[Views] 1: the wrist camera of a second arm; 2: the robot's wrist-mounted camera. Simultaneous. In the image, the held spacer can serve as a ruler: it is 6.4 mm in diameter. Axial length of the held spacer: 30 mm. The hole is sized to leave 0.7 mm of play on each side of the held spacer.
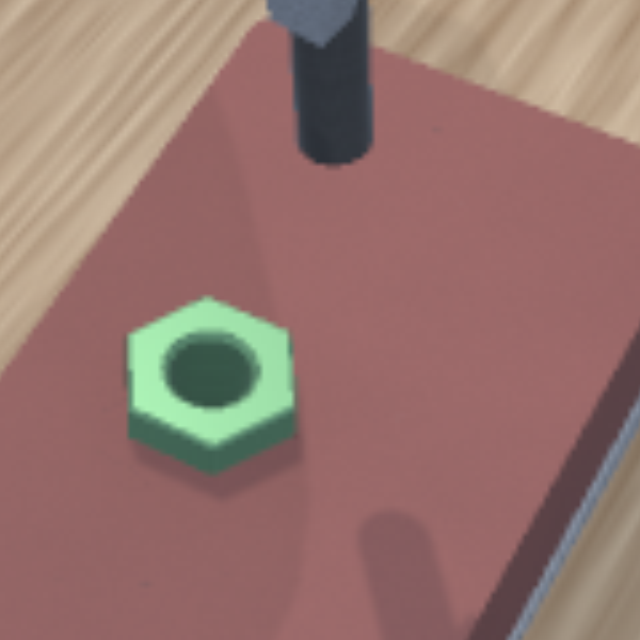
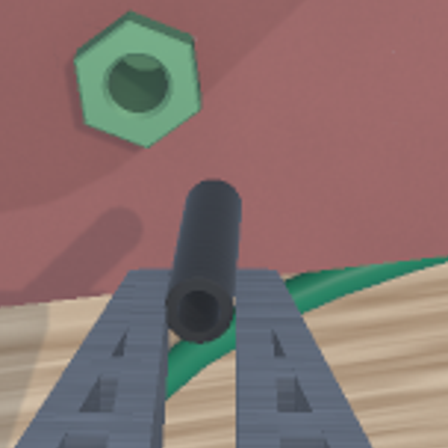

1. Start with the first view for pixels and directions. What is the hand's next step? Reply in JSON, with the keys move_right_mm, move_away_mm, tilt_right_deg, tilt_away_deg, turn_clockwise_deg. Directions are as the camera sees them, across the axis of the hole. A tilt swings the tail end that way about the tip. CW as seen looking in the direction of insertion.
{"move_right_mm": -9.1, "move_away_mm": -6.4, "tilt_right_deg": 6, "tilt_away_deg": -1, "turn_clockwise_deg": 0}
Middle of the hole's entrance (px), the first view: (210, 369)
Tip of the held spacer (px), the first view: (335, 137)
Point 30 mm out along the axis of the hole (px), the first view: (222, 161)
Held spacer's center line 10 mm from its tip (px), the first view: (330, 55)
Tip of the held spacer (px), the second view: (213, 206)
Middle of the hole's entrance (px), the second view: (137, 86)
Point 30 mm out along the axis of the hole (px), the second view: (119, 180)
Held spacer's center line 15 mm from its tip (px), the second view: (206, 254)
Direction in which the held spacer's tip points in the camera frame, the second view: [0.03, -0.21, 0.98]
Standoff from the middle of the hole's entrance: 26.6 mm
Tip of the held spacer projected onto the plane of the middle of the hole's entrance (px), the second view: (216, 120)
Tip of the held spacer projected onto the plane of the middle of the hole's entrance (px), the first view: (314, 322)
